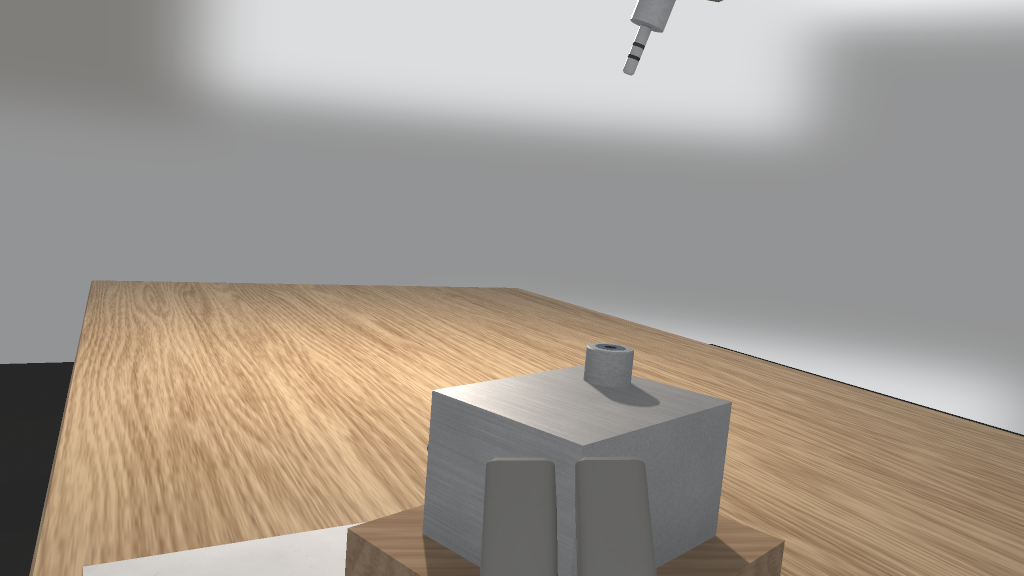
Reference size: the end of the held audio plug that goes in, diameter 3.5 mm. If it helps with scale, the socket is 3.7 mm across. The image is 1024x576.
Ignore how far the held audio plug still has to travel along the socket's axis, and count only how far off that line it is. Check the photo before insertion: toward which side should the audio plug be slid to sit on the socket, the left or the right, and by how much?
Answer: The right, 2.9 mm
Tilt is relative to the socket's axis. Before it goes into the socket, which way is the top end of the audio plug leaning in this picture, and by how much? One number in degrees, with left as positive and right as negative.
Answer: -16.8°
